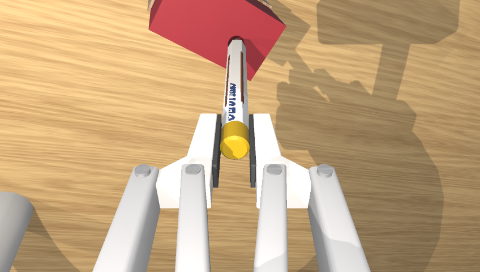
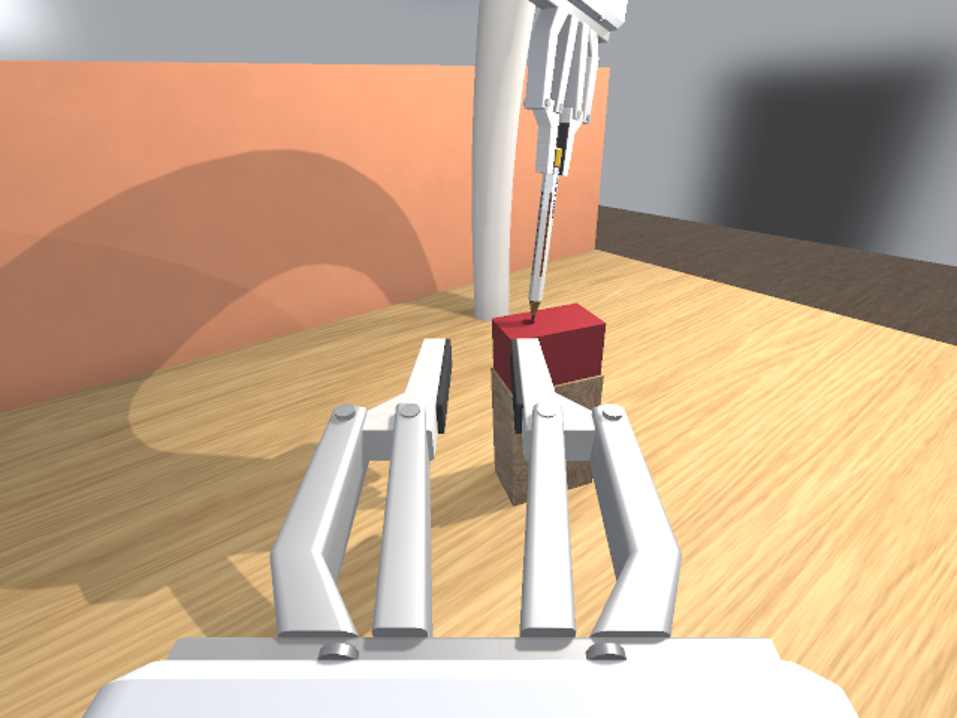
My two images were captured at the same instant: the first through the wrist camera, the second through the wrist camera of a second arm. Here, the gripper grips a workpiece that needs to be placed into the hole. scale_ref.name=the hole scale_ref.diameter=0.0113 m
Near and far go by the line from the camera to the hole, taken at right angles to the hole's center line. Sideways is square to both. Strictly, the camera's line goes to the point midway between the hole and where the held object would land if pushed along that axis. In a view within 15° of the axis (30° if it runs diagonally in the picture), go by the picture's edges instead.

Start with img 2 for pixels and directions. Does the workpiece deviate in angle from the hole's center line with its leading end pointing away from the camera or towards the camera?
towards

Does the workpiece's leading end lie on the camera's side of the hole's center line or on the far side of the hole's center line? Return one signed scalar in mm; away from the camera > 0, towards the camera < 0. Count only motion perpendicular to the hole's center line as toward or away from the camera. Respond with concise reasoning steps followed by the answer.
Img 2: leading end at [532, 320], hole at [527, 321]
Img 1: leading end at [237, 38], hole at [236, 44]
Let g be the gap along the axis, d the offset away from img 2's camera, and s the offset to the right in img 2
s ≈ 3.7 mm
In img 2 it looks 1.2 mm out along the axis: 0.91 g + 0.42 d = 1.2
In img 1 it looks 2.0 mm across the axis (right is positive): -0.99 d - 0.15 s = 2.0
Solving: g = 2.5 mm, d = -2.6 mm
So: -2.6

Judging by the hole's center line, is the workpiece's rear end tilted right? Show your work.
Leading end at [532, 320]
50 mm back along its center line: [540, 254]
If it were straight, that would be at [533, 256]
The difference has a component of 7.5 px right
At about 1.4 px/mm, that's 7.5 / 1.4 = 5.4 mm
Its rear end leans asin(5.4 / 50) = 6° that way, so its leading end points left
So: yes
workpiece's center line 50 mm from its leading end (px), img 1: [236, 70]
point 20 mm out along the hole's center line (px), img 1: [241, 55]
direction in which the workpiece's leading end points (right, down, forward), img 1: [0.00, -0.57, 0.82]
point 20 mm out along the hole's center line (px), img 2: [527, 297]
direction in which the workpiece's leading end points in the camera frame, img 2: [-0.08, 0.92, 0.38]
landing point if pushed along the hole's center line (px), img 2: [532, 323]
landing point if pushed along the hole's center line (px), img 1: [236, 37]
